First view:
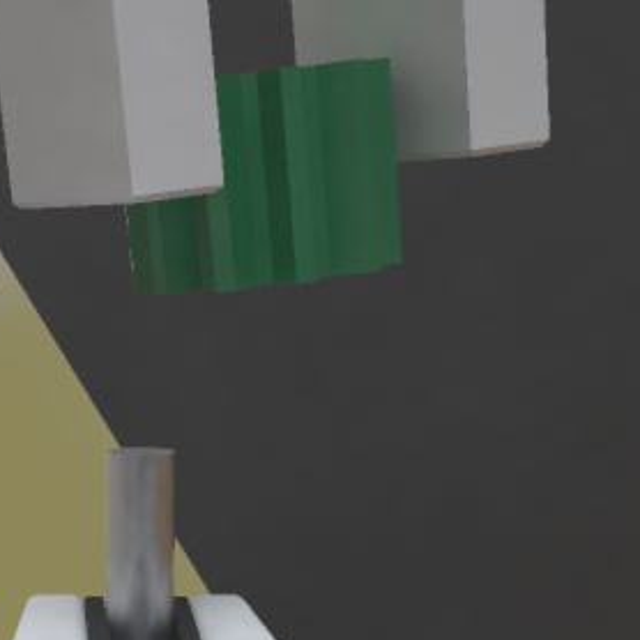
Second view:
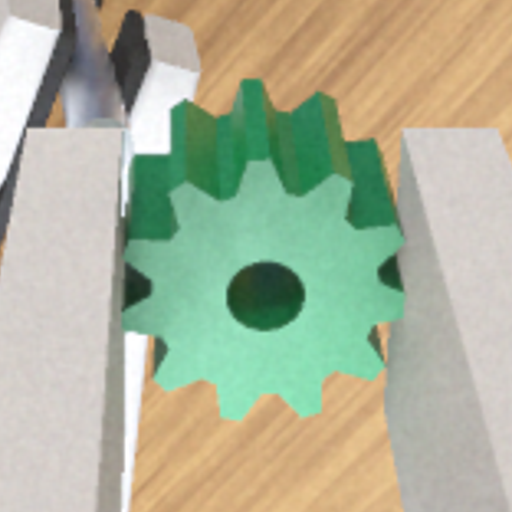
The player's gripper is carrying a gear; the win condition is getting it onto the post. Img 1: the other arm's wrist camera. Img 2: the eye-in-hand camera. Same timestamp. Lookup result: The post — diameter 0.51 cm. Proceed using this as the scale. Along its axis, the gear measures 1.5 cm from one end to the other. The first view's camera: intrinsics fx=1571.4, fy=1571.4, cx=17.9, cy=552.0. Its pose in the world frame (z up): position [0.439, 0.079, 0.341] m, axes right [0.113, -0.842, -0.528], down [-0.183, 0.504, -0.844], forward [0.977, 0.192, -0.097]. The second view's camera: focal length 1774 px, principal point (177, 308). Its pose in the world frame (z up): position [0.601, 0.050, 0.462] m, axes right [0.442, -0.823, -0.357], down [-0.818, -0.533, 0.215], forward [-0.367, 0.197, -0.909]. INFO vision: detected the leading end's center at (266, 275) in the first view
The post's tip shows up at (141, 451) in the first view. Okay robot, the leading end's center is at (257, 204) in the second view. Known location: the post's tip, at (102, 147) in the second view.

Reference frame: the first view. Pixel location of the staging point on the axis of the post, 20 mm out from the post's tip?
(143, 177)
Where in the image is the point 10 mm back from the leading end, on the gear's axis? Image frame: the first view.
(254, 140)
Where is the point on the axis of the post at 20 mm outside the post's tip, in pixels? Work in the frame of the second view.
(128, 256)
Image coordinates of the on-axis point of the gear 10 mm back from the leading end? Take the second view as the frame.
(262, 265)
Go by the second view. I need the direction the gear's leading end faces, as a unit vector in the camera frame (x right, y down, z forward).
[0.00, -0.48, 0.88]
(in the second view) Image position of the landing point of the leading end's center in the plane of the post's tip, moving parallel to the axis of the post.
(230, 138)
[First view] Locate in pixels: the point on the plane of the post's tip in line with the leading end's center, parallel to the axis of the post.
(262, 445)
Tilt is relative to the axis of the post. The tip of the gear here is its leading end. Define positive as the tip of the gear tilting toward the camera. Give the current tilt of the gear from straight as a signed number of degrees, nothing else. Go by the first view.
-4
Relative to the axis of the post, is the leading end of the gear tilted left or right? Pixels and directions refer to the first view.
right
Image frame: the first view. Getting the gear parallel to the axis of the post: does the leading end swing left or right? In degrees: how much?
6° left
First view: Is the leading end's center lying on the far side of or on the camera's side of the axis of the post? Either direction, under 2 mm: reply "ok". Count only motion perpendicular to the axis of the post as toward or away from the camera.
far side
